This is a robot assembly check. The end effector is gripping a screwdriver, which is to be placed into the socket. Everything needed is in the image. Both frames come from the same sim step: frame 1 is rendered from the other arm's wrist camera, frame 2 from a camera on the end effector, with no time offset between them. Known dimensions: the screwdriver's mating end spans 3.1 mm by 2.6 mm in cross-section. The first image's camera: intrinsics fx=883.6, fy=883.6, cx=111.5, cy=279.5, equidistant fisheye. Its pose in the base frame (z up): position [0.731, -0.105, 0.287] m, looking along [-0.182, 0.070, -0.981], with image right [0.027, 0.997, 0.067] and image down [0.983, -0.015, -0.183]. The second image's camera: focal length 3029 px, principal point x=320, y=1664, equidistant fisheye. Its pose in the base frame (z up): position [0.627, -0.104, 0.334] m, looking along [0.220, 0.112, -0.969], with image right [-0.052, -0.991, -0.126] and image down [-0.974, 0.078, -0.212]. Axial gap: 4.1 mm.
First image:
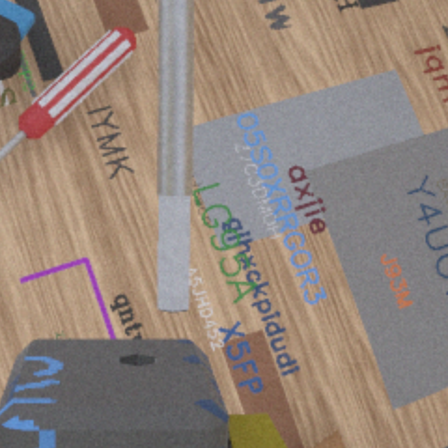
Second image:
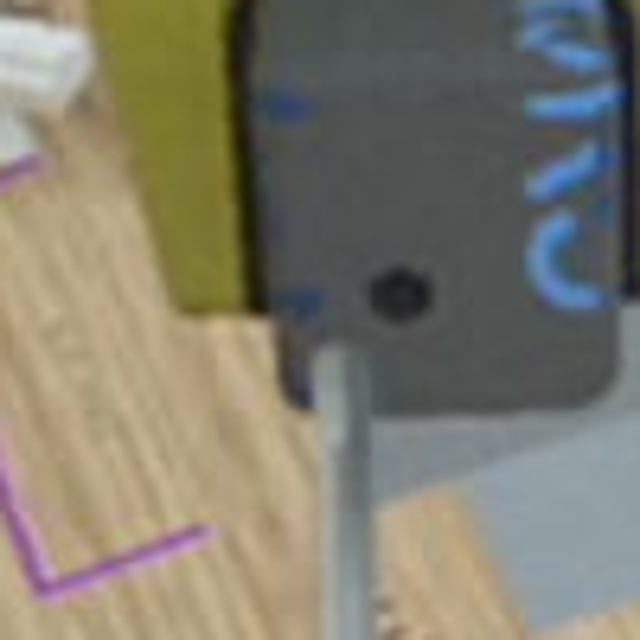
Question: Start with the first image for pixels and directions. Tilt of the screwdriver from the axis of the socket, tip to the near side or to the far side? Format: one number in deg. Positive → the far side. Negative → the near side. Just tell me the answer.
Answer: 0
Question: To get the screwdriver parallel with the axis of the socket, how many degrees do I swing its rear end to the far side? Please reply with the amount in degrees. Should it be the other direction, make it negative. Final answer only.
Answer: 0
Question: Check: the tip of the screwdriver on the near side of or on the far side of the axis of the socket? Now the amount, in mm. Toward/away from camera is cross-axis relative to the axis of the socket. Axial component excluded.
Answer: Far side, 2 mm
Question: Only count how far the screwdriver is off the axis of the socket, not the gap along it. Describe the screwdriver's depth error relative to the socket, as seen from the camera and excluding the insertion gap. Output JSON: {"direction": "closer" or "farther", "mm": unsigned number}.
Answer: {"direction": "farther", "mm": 2}
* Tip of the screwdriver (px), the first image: x=173, y=309
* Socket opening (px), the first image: x=137, y=360
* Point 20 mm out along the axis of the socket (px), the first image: x=139, y=125
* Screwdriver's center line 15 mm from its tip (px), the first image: x=175, y=135
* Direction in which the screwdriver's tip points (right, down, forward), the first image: [0.00, 0.98, 0.20]
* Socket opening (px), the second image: x=400, y=296
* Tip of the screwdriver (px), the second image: x=341, y=364
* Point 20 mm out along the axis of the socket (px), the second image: x=410, y=509
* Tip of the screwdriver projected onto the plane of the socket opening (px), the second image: x=340, y=324
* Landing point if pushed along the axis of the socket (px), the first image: x=172, y=354
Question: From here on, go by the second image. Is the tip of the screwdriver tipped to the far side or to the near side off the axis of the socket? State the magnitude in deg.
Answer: 0°
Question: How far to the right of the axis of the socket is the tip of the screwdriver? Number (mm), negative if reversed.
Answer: -3
